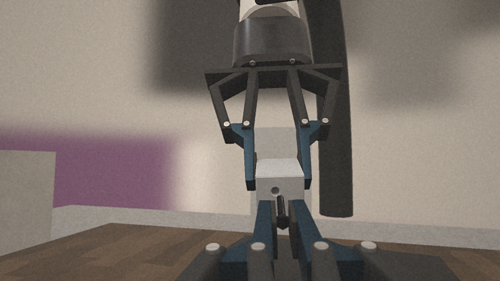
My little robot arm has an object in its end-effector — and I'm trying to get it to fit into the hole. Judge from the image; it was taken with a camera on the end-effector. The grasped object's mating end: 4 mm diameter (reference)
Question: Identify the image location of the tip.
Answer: (280, 197)
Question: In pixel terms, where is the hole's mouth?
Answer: (275, 191)
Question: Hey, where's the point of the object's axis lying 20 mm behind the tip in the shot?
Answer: (281, 213)
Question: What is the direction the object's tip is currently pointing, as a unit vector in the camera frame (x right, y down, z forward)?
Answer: [0.06, -0.20, 0.98]
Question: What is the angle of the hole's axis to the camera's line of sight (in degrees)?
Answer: 22
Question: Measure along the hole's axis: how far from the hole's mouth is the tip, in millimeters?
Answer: 9.0 mm
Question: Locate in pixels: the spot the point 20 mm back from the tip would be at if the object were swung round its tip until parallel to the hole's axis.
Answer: (282, 213)
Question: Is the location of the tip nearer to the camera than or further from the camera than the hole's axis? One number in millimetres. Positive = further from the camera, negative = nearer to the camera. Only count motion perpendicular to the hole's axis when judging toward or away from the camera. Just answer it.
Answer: 0.5
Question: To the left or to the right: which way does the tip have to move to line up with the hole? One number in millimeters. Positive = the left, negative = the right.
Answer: 2.4
